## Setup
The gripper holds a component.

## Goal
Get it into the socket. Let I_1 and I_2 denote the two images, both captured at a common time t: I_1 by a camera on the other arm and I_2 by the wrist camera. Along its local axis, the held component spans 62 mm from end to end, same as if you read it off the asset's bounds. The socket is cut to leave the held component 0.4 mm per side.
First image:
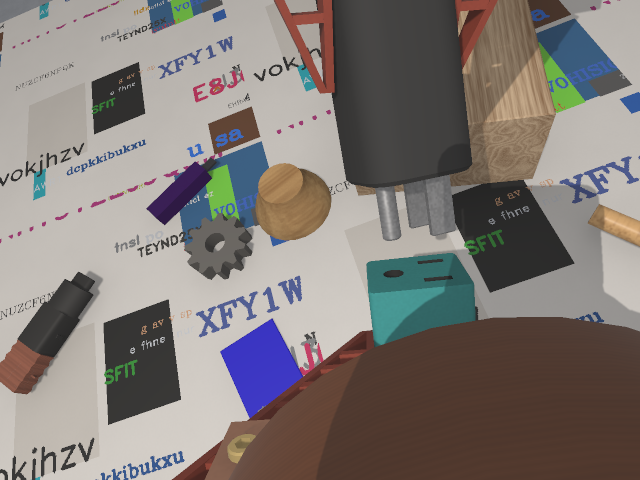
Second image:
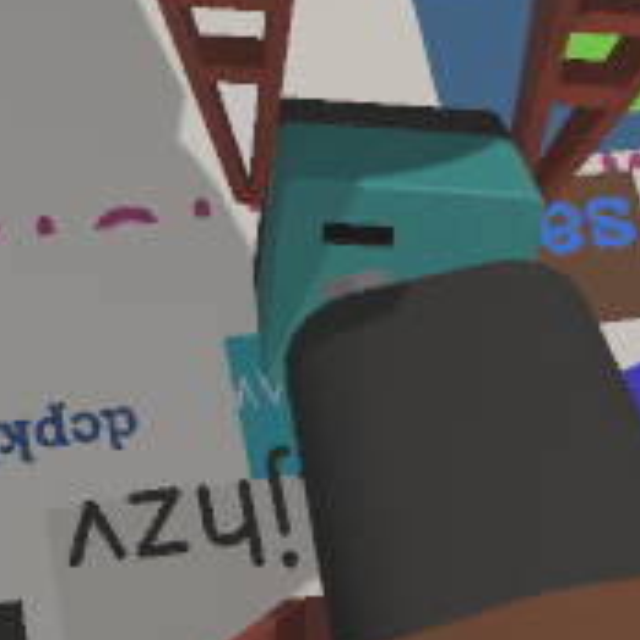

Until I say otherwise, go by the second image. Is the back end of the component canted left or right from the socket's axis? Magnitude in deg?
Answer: 1 degree right

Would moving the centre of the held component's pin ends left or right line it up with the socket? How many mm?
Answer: 1.0 mm left

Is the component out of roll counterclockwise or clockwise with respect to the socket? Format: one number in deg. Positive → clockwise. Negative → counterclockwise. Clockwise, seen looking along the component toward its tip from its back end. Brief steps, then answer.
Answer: Across its tip, its midline runs from (333, 340) to (503, 303)
Matched to the socket, that would run from (333, 318) to (503, 325)
So it's rolled about 18° counterclockwise
Answer: -18

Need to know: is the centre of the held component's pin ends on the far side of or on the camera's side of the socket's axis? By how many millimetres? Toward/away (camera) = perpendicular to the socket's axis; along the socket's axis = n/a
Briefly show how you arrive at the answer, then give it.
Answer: The second image: tip at (418, 322), socket at (400, 294)
The first image: tip at (413, 233), socket at (415, 271)
Let g be the gap along the axis, d the offset away from the second image's camera, and s the offset to the right in the second image
s ≈ 1.0 mm
In the second image it looks 3.0 mm out along the axis: 0.46 g + 0.89 d - 0.01 s = 3.0
In the first image it looks 9.7 mm out along the axis: 0.92 g + 0.34 d - 0.17 s = 9.7
Solving: g = 11.7 mm, d = -2.7 mm
Answer: 2.7 mm to the camera's side

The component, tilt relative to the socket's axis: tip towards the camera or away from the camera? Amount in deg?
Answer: 5 degrees towards
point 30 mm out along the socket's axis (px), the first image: (406, 162)
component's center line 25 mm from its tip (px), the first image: (399, 136)
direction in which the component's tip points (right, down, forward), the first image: [0.18, 0.96, 0.21]
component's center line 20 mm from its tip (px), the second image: (458, 447)
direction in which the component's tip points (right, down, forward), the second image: [-0.02, -0.51, 0.86]
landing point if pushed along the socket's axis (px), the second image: (403, 269)
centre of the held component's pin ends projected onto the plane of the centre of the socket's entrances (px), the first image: (416, 275)

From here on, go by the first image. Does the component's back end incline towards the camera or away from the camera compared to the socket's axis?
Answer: away

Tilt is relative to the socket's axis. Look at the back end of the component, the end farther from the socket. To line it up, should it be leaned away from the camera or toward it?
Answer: Toward it
